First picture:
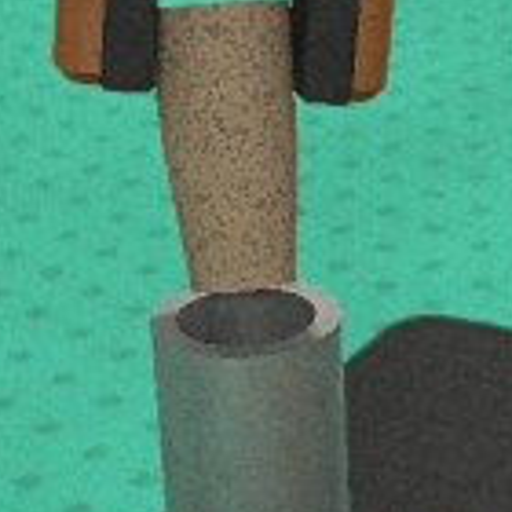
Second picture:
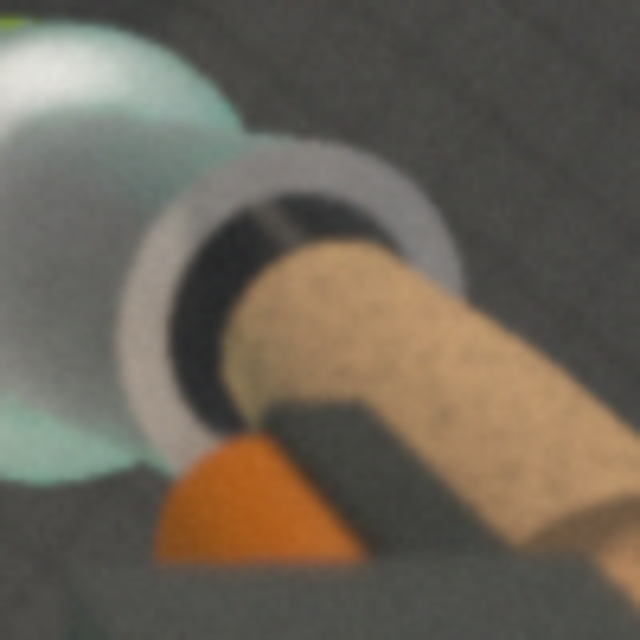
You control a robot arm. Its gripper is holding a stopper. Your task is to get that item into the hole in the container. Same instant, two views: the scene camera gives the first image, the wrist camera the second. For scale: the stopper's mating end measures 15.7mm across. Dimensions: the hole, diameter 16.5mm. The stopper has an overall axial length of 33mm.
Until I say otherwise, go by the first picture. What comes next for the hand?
Tilt the stopper's back end 2.1° to the right and 19.1° nearer to the camera, pivoting on its tip. Then slide it straight in.
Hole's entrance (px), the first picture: [245, 316]
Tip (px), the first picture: [244, 286]
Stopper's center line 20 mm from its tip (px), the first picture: [227, 115]
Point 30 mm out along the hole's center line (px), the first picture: [231, 73]
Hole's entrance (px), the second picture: [294, 327]
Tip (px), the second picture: [321, 336]
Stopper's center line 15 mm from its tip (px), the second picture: [436, 460]
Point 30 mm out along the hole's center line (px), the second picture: [556, 405]
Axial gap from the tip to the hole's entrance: 3.8 mm
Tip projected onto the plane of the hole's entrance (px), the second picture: [294, 327]
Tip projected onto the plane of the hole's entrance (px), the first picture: [246, 315]

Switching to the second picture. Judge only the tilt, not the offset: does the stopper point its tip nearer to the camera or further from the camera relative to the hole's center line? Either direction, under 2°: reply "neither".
Nearer
